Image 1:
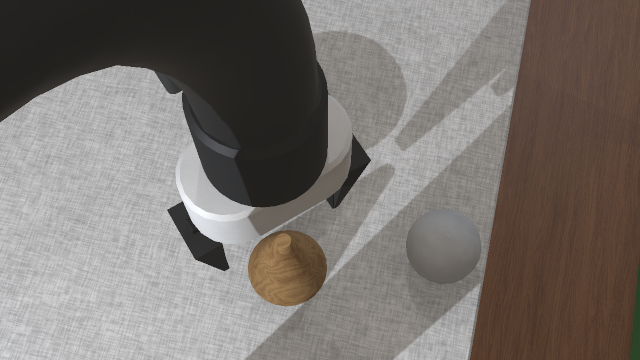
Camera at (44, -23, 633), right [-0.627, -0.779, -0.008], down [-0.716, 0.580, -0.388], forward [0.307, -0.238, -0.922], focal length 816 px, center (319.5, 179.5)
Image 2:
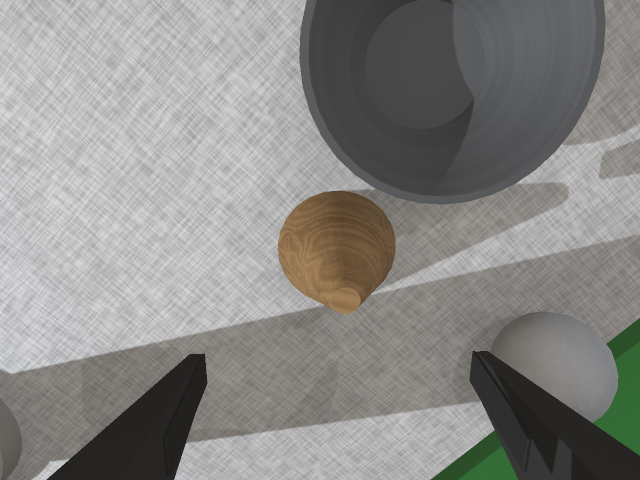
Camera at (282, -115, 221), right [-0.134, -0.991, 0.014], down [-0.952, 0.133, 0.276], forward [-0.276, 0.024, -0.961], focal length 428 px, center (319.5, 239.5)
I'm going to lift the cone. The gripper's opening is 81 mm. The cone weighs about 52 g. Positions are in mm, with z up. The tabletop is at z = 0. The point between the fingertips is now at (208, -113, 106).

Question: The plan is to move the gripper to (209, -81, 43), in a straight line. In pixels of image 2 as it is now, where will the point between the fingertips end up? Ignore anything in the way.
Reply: (261, 295)

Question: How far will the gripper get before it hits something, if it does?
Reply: About 58 mm
